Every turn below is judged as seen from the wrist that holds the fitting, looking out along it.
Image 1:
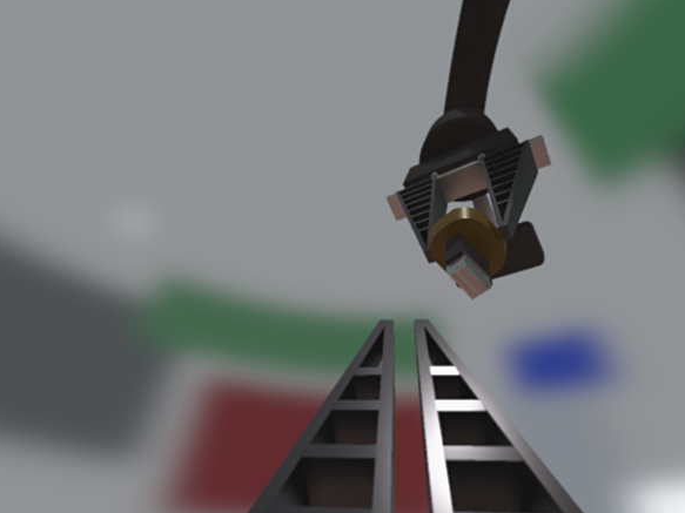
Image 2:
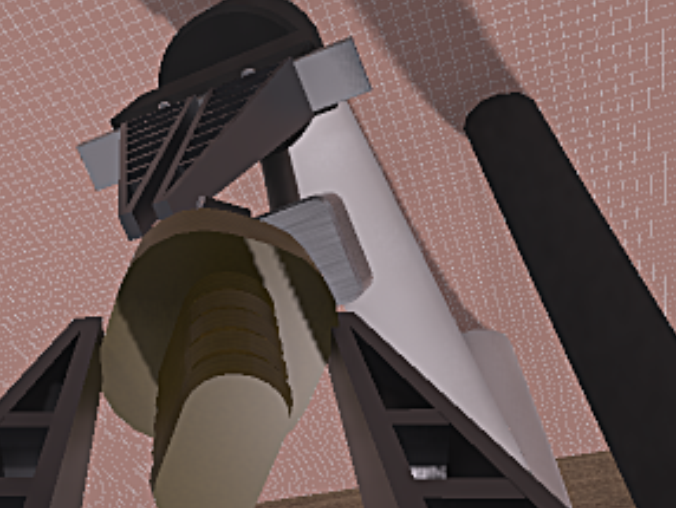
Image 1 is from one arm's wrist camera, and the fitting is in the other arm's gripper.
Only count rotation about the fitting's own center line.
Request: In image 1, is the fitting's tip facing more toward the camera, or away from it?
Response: toward
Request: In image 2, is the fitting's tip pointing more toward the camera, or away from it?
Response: away
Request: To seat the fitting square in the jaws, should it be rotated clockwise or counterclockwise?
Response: counterclockwise
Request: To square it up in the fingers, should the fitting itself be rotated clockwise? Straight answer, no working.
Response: no
